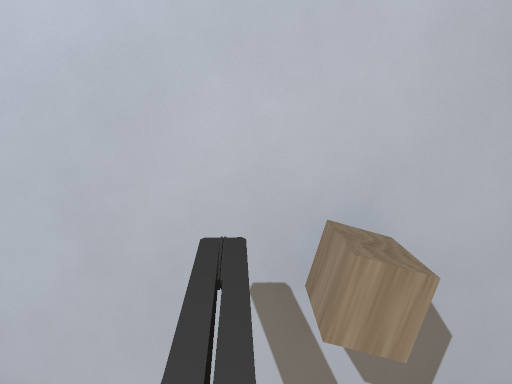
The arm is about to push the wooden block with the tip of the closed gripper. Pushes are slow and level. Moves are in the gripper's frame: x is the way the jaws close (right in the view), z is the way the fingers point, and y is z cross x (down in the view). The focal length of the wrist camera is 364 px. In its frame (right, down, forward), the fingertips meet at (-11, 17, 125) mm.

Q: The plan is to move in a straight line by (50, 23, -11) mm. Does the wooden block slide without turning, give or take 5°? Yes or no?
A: No

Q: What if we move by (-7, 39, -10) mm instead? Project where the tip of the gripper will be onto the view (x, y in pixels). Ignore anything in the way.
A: (208, 333)

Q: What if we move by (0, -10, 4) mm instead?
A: (223, 211)

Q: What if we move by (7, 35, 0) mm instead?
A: (246, 304)

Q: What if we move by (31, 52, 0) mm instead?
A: (303, 328)
